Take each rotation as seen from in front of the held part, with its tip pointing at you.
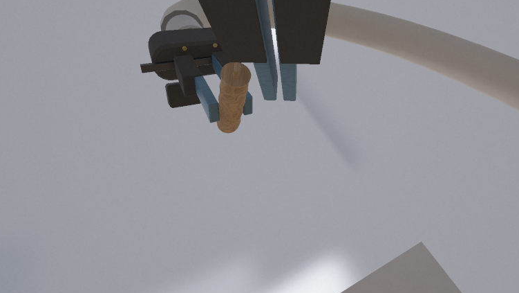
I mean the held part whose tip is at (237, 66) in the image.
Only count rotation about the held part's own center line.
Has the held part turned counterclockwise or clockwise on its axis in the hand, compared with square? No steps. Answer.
clockwise

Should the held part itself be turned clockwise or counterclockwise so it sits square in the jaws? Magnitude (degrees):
counterclockwise, 22°
